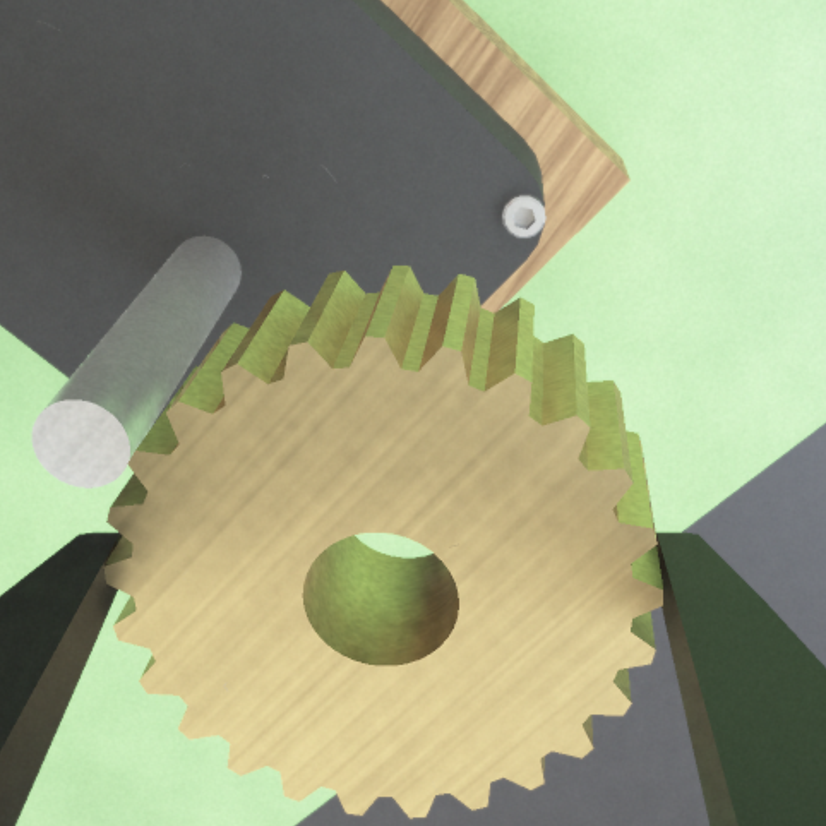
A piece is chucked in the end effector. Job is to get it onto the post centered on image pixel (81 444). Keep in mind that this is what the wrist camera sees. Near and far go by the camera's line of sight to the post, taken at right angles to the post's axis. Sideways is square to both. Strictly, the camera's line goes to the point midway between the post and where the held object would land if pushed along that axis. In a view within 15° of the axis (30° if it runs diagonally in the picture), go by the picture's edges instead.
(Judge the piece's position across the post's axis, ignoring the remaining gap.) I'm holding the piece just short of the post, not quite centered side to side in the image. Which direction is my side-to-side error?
Rightward.
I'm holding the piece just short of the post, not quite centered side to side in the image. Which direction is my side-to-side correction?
Leftward.
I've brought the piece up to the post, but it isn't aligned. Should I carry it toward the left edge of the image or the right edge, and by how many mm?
The left edge, 34 mm
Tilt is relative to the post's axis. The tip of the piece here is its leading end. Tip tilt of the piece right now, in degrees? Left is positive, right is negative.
-2°
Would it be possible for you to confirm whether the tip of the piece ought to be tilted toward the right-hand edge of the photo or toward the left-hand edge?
It ought to be tilted toward the left-hand edge.
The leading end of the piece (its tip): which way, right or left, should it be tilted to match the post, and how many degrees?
Left, 2°
